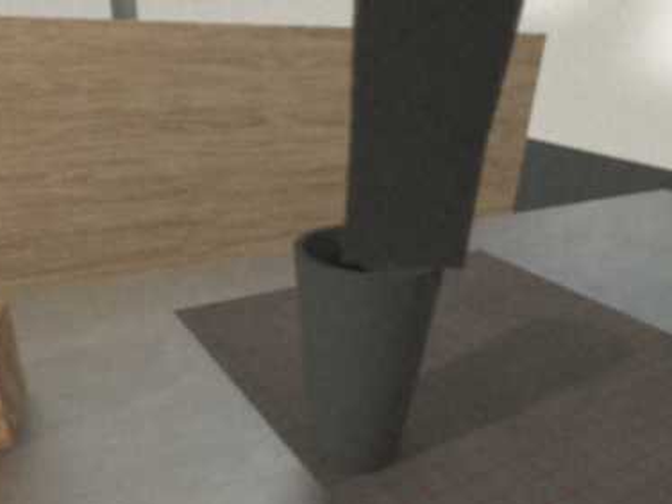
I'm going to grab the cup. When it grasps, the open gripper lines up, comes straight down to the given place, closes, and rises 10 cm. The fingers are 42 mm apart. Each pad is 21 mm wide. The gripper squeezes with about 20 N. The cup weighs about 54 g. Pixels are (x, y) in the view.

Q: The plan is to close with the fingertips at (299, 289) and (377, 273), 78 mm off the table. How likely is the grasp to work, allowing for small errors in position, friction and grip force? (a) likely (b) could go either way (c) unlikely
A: c
